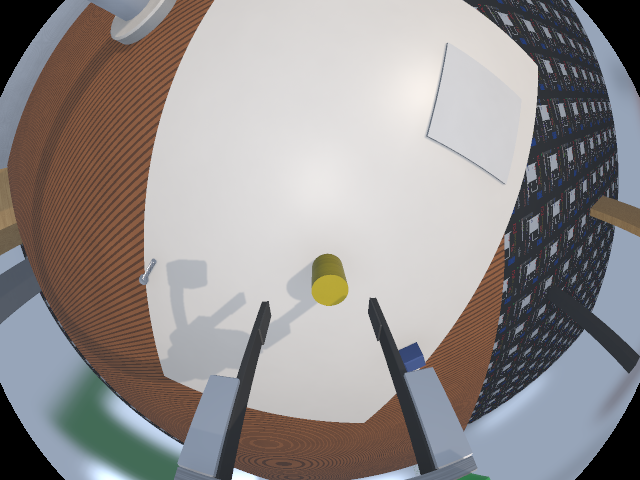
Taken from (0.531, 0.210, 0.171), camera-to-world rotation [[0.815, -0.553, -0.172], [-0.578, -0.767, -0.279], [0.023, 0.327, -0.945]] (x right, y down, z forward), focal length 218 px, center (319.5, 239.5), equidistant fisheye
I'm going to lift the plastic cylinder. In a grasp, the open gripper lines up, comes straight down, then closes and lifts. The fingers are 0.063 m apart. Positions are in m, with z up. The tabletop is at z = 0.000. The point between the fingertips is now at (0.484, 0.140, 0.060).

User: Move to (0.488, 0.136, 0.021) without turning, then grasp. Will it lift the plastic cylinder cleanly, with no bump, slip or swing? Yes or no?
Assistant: Yes

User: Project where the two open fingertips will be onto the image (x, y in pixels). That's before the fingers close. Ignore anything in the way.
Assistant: (285, 280) and (364, 277)

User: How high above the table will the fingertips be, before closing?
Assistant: 0.021 m
